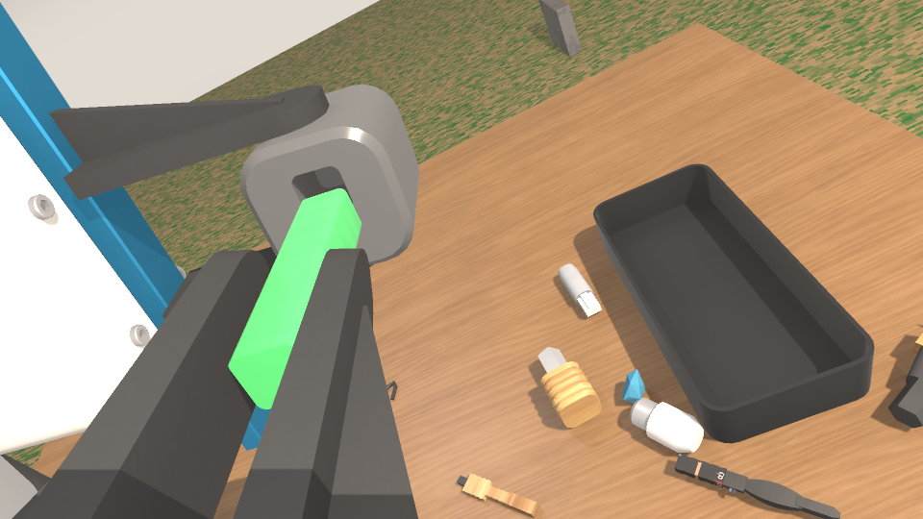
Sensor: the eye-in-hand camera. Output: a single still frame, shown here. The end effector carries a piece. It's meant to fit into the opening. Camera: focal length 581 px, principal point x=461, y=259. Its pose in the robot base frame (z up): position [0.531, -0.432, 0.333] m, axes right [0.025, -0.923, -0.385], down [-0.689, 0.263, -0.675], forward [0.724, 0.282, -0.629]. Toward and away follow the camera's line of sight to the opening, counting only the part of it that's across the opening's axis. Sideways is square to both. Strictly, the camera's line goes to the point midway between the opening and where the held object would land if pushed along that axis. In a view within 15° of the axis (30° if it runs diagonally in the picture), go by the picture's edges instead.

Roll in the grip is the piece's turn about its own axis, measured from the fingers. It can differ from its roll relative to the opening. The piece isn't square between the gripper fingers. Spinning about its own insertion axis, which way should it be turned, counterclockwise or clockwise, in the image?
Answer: clockwise
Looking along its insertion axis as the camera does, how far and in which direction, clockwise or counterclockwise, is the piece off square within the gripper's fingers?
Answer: It's 18.3° counterclockwise off square in the fingers.
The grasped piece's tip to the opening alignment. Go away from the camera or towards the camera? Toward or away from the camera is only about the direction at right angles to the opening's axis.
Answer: Away
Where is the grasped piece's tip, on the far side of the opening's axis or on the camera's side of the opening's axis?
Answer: Camera's side
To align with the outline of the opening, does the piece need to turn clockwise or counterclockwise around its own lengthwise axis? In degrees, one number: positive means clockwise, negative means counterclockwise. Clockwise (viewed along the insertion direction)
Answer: 2.2
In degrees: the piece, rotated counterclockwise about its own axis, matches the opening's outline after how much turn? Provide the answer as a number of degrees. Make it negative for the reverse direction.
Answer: -2.2
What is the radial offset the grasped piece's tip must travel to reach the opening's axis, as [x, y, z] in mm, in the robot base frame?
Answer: [-0.4, 3.9, 0.4]
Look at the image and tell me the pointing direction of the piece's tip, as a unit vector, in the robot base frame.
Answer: [0.98, 0.12, -0.16]
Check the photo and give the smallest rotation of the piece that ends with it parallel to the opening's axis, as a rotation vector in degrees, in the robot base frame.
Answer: [0, 1, 0]
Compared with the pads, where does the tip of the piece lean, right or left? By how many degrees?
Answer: Left, 0.4°
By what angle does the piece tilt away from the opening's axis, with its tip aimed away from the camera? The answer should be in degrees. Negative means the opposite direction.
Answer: -0.3
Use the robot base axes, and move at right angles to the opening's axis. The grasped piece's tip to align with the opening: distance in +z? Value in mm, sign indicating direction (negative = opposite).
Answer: 0
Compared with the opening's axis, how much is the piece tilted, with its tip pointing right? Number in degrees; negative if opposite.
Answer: -0.5
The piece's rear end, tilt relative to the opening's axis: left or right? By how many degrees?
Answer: Right, 0.5°
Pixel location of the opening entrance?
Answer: x=322, y=193
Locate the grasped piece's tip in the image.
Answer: x=331, y=214
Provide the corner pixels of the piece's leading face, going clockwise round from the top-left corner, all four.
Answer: x=298, y=201, x=343, y=186, x=364, y=227, x=320, y=241
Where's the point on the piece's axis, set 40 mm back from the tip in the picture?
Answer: x=277, y=372
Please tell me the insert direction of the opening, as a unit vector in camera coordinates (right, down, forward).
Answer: [-0.02, -0.53, 0.85]
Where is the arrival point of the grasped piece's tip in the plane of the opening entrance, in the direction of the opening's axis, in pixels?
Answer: x=341, y=187
